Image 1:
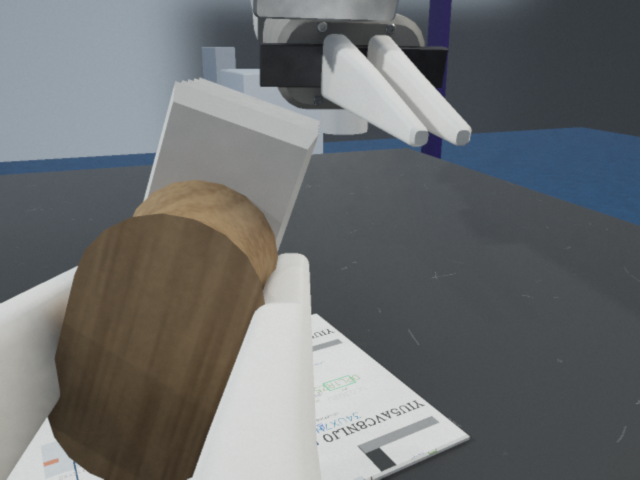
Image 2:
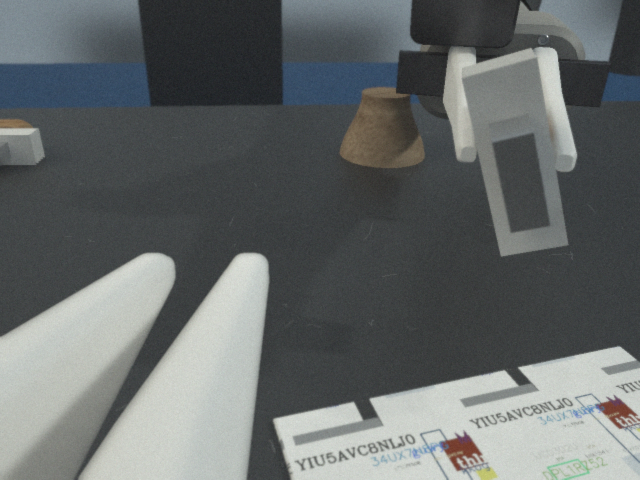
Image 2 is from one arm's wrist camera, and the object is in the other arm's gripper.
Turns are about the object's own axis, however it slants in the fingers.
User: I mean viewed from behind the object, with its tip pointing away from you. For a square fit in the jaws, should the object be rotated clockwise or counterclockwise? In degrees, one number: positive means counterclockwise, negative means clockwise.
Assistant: 20

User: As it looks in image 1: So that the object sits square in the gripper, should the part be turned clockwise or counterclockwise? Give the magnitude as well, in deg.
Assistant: Counterclockwise, 20°

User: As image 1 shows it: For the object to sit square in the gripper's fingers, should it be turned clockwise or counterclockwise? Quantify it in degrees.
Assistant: Counterclockwise, 20°

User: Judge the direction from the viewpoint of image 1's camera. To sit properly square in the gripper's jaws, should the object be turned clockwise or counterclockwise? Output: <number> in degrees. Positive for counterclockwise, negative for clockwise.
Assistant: 20
